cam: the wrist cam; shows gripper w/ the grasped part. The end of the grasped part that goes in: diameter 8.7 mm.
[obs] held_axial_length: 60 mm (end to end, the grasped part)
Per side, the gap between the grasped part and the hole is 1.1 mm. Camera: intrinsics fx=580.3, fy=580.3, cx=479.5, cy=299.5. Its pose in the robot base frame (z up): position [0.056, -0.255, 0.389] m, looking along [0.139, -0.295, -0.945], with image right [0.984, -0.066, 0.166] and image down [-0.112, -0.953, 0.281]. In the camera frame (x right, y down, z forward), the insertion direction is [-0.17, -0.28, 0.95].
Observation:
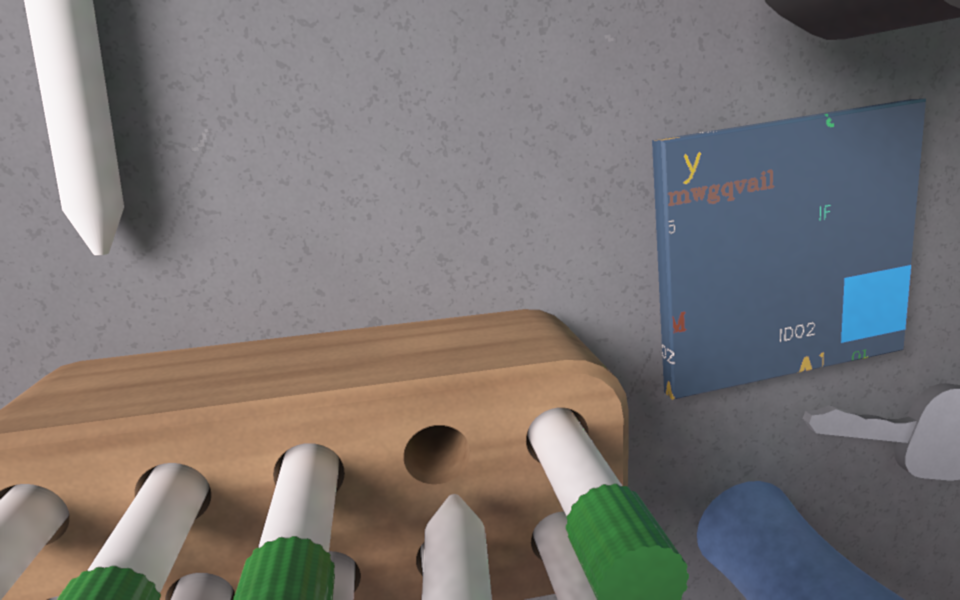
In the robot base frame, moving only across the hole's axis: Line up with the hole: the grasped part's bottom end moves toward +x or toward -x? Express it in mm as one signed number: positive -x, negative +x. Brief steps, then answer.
Move to the right ≈ -1.3 mm, along [1.00, 0.08, 0.00]
Move further from the camera ≈ -5.7 mm, along [0.08, -1.00, 0.00]
x: -1.3 × 1.0 + -5.7 × 0.08 = -1.8 mm
So: 1.8
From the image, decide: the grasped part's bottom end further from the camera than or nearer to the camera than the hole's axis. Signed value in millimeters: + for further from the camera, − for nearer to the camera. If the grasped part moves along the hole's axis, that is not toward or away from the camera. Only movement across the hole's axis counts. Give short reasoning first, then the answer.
Tip at [454, 500], hole at [437, 455]
Gap along the axis ≈ 4.5 mm
Pushed straight in, it lands at [450, 483]
Its miss has a component of 30.6 px further from the camera
Scale that way ≈ 5.32 px/mm
Offset = 30.6 / 5.32 = 5.8 mm
So: 5.8
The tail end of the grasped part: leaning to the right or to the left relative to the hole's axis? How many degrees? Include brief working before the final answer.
Tip at [454, 500]
10 mm back along its center line: [455, 544]
If it were straight, that would be at [462, 542]
The difference has a component of 7.8 px to the left
At about 7.14 px/mm, that's 7.8 / 7.14 = 1.1 mm
Its tail end leans asin(1.1 / 10) = 6° that way, so its tip points to the right
So: 6 deg left
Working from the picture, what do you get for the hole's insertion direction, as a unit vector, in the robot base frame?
[0.00, 0.00, -1.00]
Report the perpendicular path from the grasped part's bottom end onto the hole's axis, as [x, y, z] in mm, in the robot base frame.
[-1.8, 5.6, 0.0]
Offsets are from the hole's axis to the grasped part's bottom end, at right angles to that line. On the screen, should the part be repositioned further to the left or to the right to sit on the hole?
It should be repositioned further to the left.
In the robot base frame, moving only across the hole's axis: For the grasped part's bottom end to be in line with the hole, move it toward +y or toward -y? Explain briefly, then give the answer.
Move to the right ≈ -1.3 mm, along [1.00, 0.08, 0.00]
Move further from the camera ≈ -5.7 mm, along [0.08, -1.00, 0.00]
y: -1.3 × 0.08 + -5.7 × -1.0 = 5.6 mm
So: +y
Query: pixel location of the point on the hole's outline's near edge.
[431, 425]
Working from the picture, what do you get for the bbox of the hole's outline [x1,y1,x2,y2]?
[403, 424, 470, 484]
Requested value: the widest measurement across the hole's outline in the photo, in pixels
68
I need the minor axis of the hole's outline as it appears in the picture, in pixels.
58
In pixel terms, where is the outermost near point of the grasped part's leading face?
[453, 494]
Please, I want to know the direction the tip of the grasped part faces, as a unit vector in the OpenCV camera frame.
[-0.06, -0.31, 0.95]
